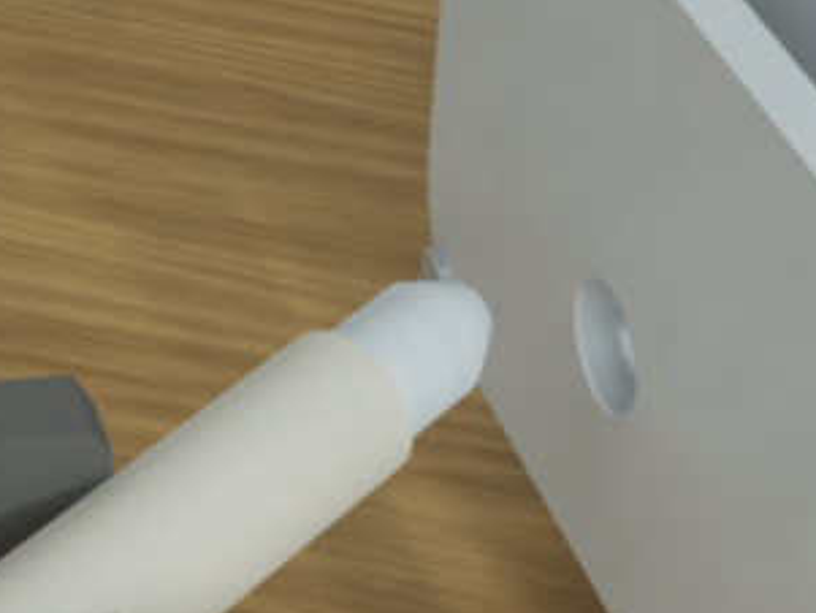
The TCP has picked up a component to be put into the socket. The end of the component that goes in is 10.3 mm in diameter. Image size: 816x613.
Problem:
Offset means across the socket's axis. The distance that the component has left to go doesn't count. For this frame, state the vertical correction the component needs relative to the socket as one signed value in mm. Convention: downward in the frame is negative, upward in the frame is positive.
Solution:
-4.8 mm
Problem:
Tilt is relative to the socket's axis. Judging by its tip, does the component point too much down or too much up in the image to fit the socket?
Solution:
up
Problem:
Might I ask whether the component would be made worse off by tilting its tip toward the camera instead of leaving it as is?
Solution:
No
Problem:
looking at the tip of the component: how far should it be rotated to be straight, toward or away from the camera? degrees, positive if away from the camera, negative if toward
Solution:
-25°
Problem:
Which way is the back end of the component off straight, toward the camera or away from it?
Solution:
Toward the camera, by 25°.
